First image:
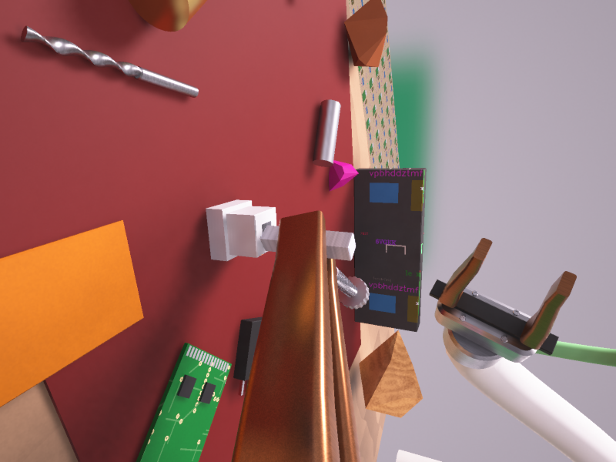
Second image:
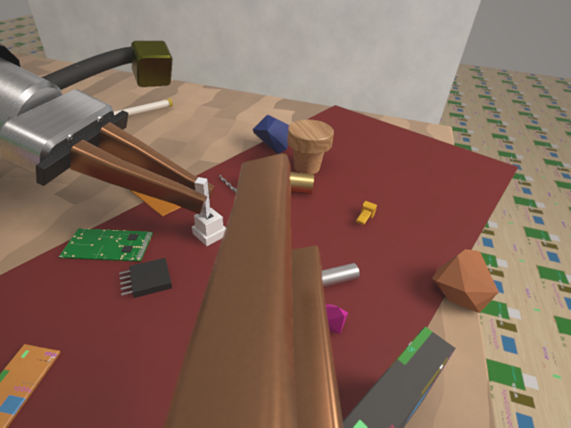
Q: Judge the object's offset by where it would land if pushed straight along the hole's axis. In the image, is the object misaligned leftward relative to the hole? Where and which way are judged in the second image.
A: Yes

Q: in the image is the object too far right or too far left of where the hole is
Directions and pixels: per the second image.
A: too far left

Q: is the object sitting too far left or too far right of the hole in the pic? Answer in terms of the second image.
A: too far left

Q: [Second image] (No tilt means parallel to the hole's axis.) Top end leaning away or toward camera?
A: toward

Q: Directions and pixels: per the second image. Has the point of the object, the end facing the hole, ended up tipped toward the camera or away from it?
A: Away from it

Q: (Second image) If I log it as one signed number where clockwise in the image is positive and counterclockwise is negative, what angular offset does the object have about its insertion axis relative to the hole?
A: -33°

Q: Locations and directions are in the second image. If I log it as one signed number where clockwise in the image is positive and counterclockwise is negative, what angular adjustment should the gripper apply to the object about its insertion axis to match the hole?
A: 33°

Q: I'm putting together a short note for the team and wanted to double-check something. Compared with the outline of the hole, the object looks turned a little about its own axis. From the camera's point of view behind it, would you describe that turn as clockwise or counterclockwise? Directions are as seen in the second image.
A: Counterclockwise
